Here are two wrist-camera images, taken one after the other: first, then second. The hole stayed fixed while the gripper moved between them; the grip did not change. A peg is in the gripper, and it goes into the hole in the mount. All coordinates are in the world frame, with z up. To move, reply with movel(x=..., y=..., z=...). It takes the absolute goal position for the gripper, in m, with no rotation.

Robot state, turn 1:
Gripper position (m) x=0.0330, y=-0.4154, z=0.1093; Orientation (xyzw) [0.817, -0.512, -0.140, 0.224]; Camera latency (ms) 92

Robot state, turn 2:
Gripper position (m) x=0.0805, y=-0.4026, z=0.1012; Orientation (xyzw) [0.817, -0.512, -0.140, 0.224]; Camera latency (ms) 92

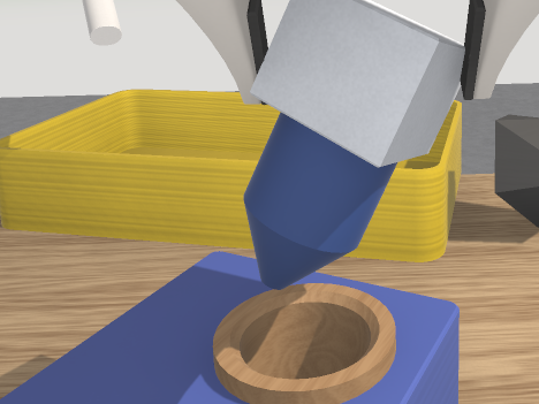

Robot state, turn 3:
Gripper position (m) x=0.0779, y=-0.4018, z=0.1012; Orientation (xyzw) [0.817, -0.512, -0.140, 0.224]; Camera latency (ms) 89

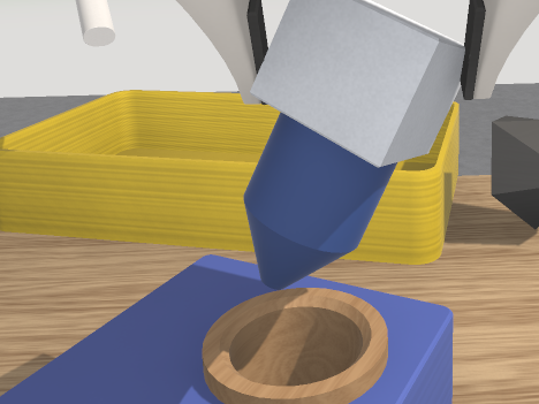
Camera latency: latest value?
89 ms

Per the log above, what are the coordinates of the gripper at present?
x=0.0779, y=-0.4018, z=0.1012

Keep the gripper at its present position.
movel(x=0.0779, y=-0.4018, z=0.1012)
